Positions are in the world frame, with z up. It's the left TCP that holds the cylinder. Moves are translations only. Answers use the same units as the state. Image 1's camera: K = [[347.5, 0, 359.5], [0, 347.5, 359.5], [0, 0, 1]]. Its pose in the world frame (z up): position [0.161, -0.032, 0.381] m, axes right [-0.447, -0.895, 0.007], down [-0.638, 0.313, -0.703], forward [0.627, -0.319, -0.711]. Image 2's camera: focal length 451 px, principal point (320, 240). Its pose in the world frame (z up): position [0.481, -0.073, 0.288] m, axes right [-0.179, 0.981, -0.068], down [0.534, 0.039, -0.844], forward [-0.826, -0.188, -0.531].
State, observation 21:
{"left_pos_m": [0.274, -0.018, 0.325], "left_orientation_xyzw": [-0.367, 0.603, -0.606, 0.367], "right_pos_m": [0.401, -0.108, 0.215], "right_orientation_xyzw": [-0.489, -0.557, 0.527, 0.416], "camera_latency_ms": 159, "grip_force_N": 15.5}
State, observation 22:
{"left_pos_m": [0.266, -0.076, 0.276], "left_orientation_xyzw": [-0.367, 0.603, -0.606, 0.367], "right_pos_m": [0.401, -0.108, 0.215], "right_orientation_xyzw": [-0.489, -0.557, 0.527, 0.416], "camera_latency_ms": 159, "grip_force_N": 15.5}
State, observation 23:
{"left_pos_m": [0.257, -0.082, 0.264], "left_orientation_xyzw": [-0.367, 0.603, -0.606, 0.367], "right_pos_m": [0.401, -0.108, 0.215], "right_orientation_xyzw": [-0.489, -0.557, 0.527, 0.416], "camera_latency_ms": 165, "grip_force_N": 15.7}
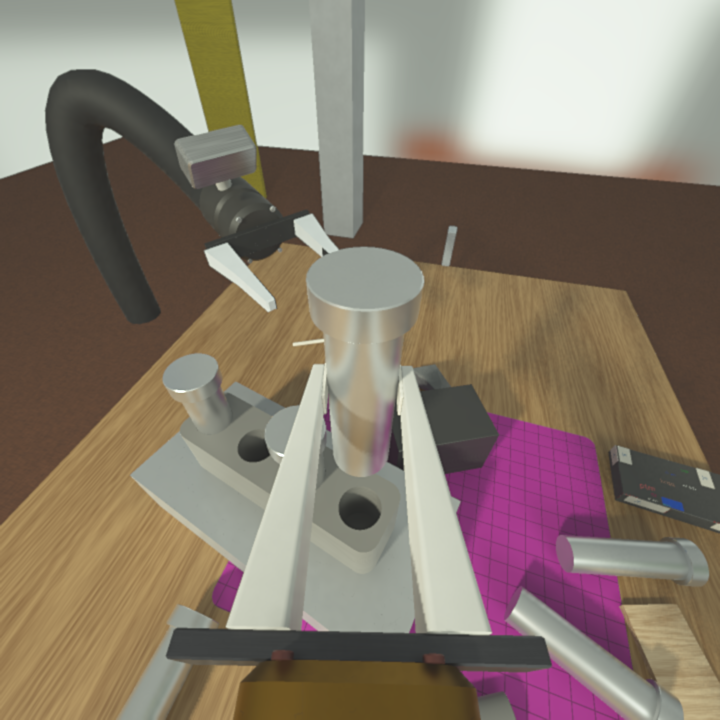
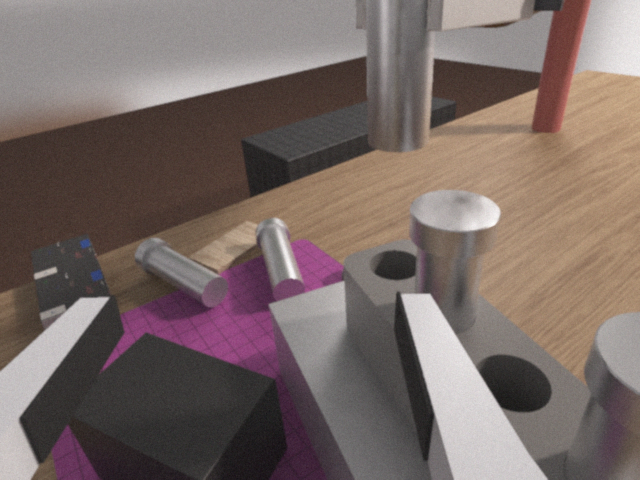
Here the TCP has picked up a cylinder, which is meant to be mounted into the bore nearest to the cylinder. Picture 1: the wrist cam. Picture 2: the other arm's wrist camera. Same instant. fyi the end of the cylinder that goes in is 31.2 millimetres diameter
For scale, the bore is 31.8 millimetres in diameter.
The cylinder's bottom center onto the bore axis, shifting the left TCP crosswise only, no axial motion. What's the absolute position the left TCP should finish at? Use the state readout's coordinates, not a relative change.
[0.257, -0.082, 0.264]
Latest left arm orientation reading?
[-0.367, 0.603, -0.606, 0.367]
